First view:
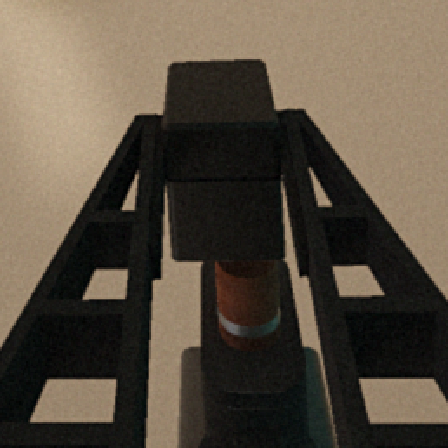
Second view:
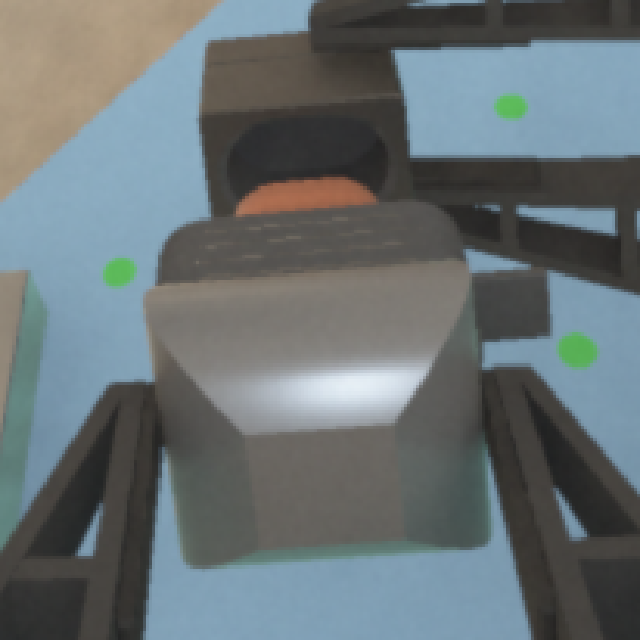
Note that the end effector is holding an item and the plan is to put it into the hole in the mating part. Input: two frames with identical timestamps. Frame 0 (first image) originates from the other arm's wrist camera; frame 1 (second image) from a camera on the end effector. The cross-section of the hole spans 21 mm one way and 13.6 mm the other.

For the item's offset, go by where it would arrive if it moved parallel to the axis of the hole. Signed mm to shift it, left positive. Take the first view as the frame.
3.0 mm
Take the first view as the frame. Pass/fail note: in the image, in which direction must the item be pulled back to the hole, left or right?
Left
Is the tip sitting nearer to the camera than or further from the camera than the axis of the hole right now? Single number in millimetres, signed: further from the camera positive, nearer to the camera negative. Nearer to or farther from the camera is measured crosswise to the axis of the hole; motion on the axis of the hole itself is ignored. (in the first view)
0.6
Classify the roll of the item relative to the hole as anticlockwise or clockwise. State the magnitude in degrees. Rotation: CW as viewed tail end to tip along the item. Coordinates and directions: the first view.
0.0°
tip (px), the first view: x=244, y=245
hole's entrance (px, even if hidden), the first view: x=225, y=214
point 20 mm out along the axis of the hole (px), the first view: x=232, y=316
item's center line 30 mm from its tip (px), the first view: x=253, y=395
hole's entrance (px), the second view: x=308, y=171
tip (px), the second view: x=307, y=219
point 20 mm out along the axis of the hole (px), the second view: x=314, y=257
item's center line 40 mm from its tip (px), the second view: x=322, y=438
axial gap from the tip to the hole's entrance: 6.5 mm
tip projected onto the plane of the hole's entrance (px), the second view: x=306, y=192
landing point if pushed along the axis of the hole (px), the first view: x=242, y=212
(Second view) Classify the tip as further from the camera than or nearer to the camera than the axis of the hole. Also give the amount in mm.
further, 3.1 mm
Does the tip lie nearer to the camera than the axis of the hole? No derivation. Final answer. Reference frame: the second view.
no
